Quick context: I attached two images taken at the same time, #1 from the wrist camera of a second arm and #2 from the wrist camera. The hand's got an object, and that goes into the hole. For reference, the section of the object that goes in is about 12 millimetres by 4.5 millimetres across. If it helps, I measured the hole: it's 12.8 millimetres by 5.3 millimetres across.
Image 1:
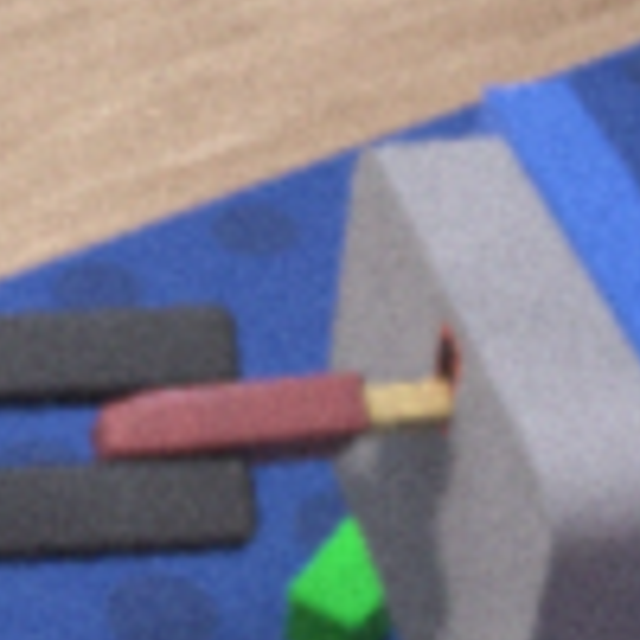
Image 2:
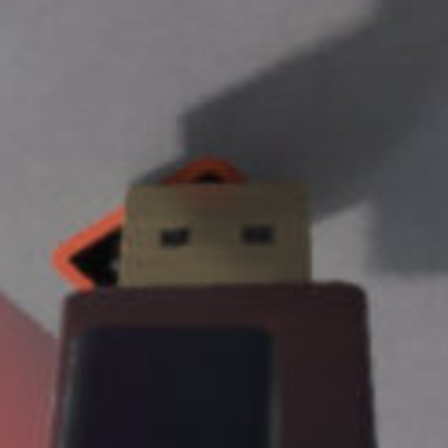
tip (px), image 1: (437, 406)
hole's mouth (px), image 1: (444, 380)
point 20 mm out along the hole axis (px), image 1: (295, 394)
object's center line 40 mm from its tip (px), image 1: (142, 437)
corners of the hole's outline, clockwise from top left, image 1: (445, 330), (458, 356), (444, 430), (432, 404)
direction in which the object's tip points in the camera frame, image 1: [0.99, -0.09, 0.09]
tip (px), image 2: (219, 208)
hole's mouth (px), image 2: (162, 237)
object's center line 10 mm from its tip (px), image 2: (217, 308)
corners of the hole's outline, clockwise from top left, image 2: (63, 258), (212, 166), (262, 216), (115, 304)
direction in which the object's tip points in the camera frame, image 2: [-0.05, -0.70, 0.72]
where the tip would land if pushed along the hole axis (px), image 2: (219, 205)
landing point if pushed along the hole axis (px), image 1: (439, 406)
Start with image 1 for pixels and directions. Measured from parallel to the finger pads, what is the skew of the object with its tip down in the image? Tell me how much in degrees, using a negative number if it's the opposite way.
-3
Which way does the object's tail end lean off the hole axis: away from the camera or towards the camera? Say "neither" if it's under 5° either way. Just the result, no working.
neither
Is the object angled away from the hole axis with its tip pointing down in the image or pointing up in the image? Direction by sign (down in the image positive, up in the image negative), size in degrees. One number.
-1
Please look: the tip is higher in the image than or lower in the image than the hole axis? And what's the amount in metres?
lower, 0.003 m
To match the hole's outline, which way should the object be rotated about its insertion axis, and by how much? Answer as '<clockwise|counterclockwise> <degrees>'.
counterclockwise 35
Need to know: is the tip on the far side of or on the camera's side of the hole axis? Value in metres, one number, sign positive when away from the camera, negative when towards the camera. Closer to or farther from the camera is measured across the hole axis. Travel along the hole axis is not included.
0.003
